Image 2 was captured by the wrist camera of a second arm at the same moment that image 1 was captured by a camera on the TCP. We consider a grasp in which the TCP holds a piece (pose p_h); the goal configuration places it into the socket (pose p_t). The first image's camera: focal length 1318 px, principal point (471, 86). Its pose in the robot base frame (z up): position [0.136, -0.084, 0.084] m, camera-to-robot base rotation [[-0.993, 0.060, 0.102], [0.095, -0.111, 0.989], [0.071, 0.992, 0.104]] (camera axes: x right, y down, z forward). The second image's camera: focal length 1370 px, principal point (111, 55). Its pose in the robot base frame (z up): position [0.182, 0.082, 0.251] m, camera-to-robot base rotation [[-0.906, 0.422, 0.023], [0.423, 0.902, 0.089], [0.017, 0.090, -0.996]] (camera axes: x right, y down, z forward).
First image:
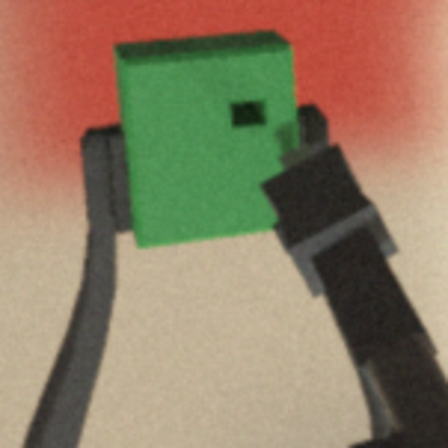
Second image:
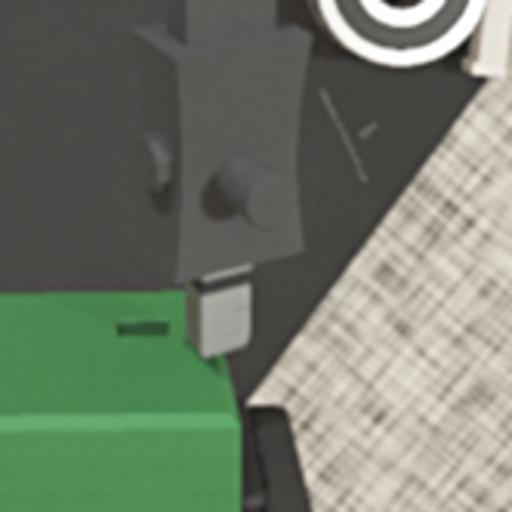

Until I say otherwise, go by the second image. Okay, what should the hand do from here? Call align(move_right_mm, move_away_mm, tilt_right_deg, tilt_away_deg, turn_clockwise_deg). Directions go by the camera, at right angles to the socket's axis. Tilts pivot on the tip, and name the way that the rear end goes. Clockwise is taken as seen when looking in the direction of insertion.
align(-7.5, 7.3, 0, 9, 24)
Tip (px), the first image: (295, 157)
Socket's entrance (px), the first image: (248, 113)
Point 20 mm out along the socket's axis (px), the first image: (272, 142)
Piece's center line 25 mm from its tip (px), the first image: (330, 224)
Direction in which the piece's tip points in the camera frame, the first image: [-0.32, -0.35, 0.88]
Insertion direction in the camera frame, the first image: [-0.33, -0.20, 0.92]
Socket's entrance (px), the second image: (144, 326)
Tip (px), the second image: (216, 344)
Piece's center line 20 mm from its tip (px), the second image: (219, 165)
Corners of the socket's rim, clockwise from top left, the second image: (117, 319), (169, 318), (172, 334), (118, 335)
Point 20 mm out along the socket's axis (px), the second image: (143, 145)
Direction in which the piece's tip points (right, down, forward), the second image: [0.02, 0.93, 0.37]
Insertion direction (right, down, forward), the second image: [0.01, 0.98, 0.21]
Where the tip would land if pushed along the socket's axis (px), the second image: (216, 357)
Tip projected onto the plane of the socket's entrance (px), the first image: (294, 154)
